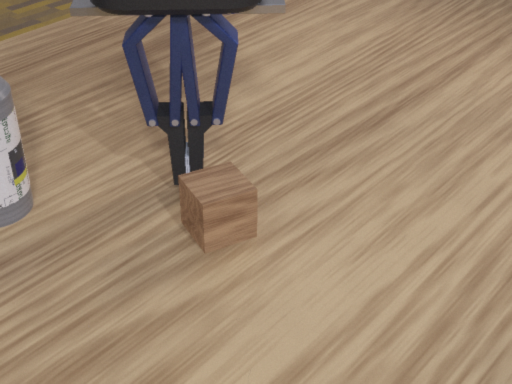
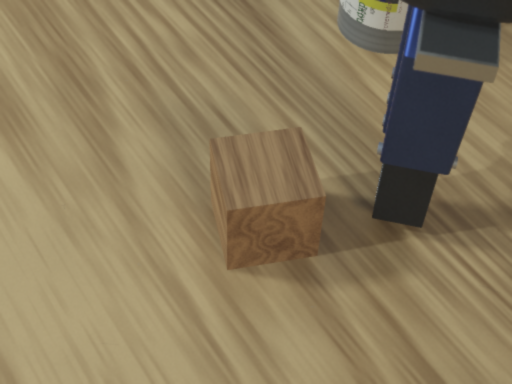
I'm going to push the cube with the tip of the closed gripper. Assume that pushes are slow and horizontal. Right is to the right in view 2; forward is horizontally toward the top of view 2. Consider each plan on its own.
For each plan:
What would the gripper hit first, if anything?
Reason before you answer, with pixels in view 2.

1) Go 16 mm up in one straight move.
Path of the gripper's tip: [399, 204] to [406, 178]
Height above the table: 7 mm to 24 mm
Nothing is in the way.
Answer: Nothing

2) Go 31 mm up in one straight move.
Path of the gripper's tip: [399, 204] to [412, 154]
Height above the table: 7 mm to 38 mm
Nothing is in the way.
Answer: Nothing

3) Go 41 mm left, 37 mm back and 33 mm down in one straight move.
Path of the gripper's tip: [399, 204] to [300, 320]
Height above the table: 7 mm to -26 mm
After 15 mm, a finger hits the table at [400, 236].
Answer: The table
